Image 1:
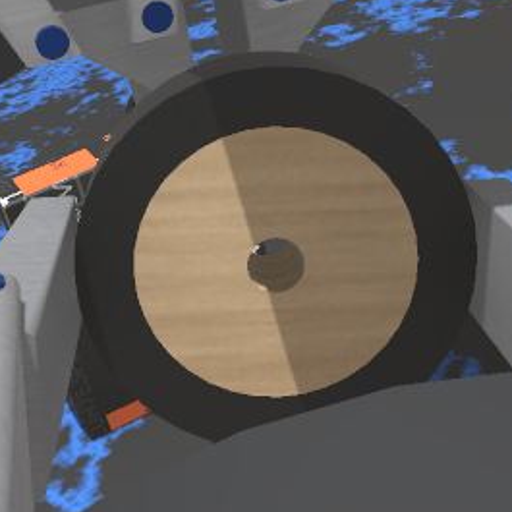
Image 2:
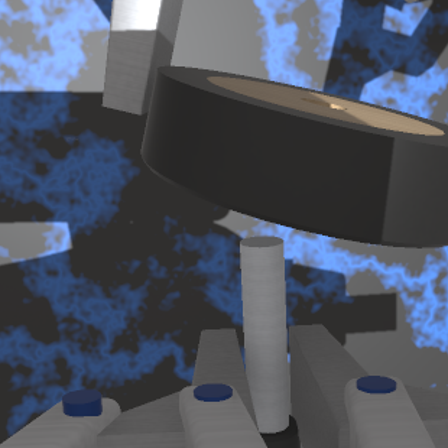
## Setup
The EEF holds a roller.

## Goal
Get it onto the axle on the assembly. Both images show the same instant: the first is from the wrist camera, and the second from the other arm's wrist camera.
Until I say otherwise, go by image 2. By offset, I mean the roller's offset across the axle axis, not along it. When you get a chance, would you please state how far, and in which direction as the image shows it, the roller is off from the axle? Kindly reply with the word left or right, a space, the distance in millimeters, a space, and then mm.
right 5.9 mm

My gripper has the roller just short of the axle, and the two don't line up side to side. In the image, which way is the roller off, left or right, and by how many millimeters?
Right, 5.9 mm

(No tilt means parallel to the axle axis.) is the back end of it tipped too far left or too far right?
right
